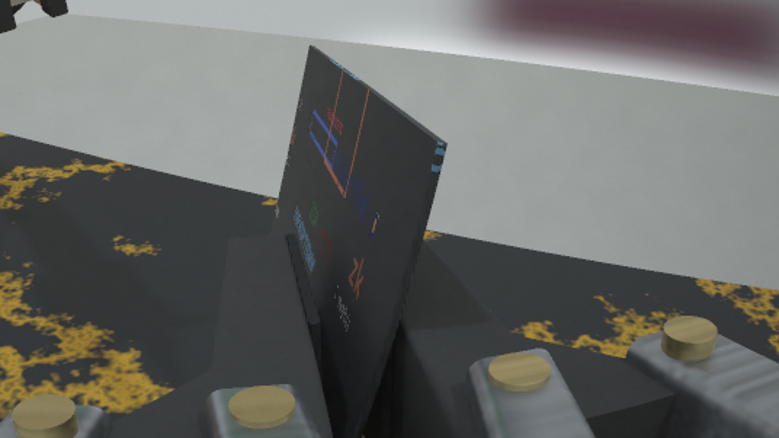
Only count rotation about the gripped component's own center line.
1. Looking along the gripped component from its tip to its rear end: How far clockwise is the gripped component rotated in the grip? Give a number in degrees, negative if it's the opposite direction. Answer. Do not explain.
-15

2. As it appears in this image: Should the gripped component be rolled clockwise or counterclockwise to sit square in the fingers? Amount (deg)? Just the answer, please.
15 degrees counterclockwise
